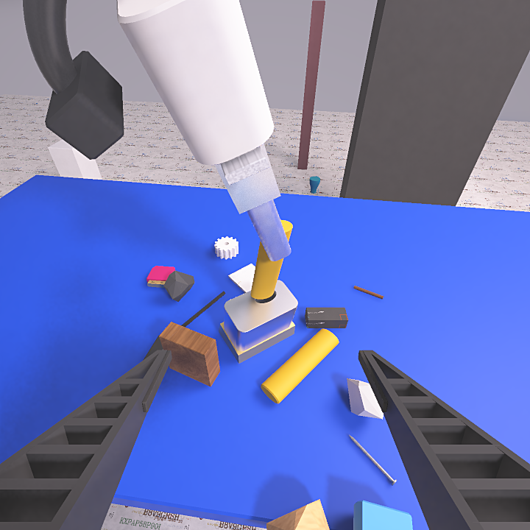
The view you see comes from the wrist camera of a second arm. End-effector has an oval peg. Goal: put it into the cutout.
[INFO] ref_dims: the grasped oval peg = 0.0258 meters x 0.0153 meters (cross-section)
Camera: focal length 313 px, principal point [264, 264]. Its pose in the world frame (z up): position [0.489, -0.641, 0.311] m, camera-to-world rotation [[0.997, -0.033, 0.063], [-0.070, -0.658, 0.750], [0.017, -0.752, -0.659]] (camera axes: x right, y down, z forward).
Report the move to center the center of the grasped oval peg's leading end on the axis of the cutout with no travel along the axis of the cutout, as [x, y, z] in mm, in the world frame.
[4.2, -1.3, -0.6]
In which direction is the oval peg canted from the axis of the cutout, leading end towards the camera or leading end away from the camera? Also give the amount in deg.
2 degrees away
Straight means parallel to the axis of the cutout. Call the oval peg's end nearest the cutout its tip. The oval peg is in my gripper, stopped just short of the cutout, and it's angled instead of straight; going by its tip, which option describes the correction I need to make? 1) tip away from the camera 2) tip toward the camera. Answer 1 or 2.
2
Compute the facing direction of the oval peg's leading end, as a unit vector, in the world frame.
[-0.11, 0.19, -0.98]
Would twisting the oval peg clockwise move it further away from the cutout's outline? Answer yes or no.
Yes
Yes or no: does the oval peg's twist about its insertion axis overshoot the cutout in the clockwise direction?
Yes
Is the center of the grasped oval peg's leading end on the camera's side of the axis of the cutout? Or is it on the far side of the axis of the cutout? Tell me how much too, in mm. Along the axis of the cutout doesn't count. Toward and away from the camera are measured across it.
0.5 mm to the far side
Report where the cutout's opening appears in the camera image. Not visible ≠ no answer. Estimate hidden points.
[265, 296]
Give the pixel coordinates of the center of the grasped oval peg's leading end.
[262, 293]
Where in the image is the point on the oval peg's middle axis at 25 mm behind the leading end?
[265, 280]
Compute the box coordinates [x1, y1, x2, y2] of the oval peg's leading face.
[251, 288, 272, 298]
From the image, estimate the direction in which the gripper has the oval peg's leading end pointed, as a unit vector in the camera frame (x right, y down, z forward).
[-0.14, 0.61, 0.78]
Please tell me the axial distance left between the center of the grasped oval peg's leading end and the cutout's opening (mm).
2.9
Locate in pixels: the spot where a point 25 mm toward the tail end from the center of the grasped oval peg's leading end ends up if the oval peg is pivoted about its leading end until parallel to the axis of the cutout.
[264, 279]
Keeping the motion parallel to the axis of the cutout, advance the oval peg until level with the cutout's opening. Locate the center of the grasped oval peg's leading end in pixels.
[261, 295]
